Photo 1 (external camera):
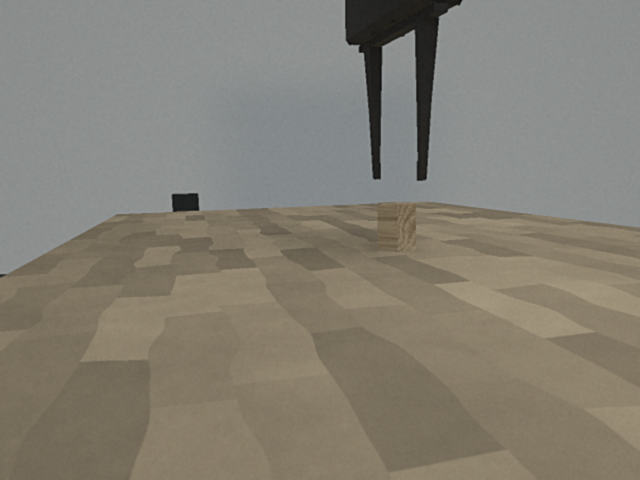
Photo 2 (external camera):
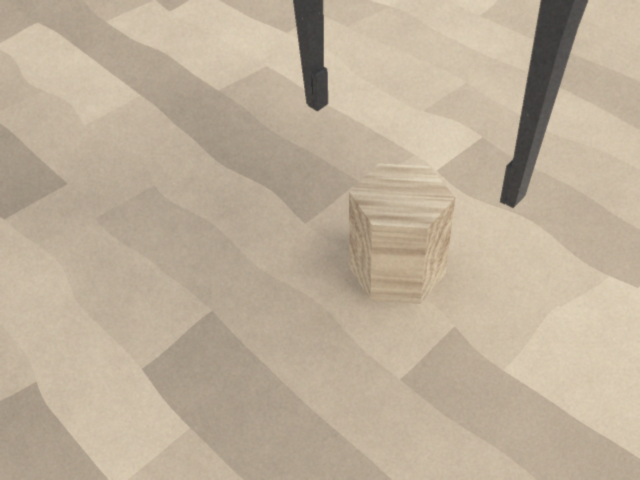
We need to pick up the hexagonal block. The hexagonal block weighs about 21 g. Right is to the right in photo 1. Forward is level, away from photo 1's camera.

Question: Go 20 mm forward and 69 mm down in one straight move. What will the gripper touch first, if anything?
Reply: The table
